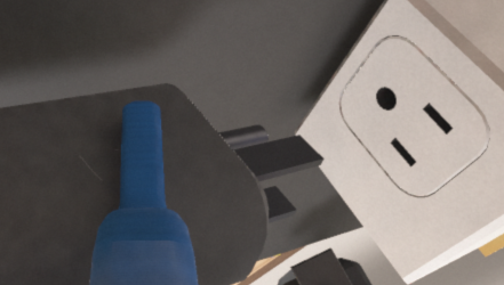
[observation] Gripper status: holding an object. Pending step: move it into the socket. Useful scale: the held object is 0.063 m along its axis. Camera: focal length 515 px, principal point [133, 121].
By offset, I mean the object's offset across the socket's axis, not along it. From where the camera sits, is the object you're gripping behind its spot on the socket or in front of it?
In front

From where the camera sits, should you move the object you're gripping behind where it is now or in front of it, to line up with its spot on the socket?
Behind

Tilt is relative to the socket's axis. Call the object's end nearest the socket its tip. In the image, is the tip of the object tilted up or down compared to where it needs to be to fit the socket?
down

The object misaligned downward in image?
No

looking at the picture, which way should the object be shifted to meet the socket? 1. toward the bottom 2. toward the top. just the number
1

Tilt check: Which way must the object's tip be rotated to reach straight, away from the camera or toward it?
The tip must be rotated 5° toward the camera.

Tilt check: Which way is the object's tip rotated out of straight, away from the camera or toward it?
The tip is rotated 5° away from the camera.

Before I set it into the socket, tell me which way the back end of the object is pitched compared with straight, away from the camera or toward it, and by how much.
Toward the camera by 5°

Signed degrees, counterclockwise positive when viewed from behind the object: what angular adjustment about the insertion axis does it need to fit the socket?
-12

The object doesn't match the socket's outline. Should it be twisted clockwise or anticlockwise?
clockwise
